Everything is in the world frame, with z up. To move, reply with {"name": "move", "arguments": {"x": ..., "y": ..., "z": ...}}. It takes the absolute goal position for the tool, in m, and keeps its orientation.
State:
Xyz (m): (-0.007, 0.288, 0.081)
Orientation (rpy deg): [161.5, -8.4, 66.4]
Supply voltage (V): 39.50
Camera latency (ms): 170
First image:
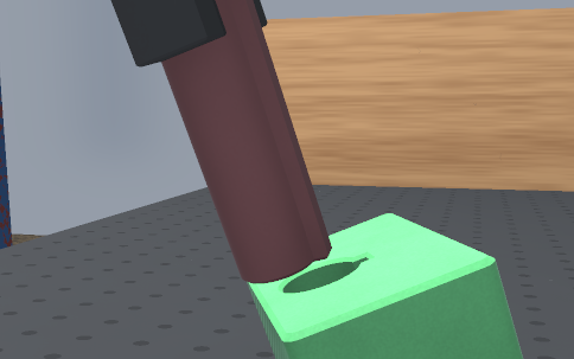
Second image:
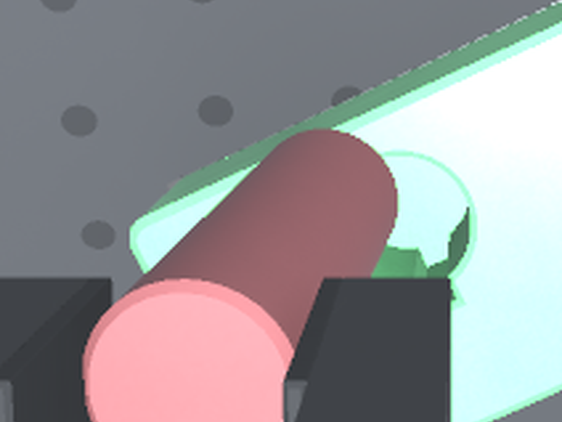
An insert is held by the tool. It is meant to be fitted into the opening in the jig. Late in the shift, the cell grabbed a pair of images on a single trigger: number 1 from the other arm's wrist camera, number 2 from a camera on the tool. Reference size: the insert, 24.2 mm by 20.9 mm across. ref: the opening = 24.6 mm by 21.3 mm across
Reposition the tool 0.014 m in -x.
{"name": "move", "arguments": {"x": -0.021, "y": 0.288, "z": 0.081}}
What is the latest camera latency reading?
170 ms
